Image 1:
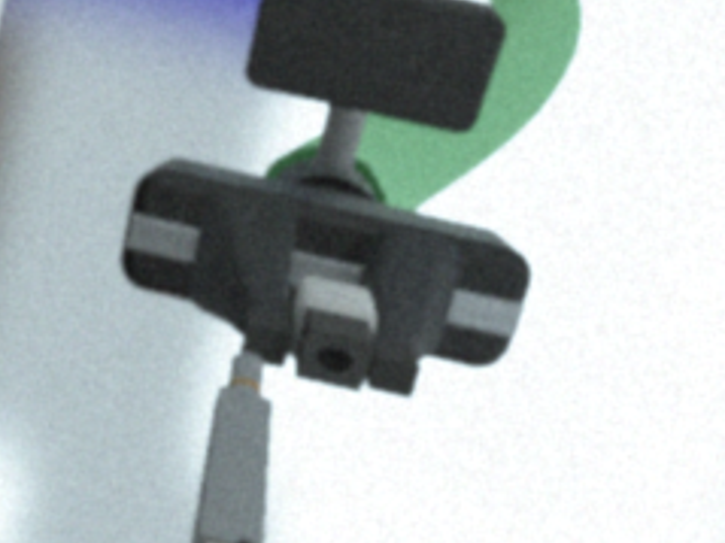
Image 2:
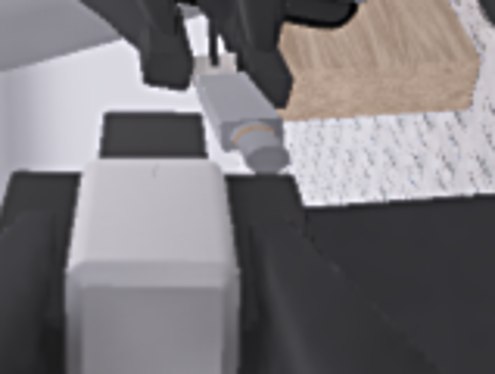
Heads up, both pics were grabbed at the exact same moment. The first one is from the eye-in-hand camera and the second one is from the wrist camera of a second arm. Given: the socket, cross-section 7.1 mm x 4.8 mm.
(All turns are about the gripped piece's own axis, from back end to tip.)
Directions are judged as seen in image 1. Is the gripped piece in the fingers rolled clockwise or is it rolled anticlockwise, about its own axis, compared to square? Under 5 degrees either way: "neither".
clockwise
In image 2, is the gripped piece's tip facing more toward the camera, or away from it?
toward
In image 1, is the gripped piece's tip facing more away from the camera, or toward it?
away
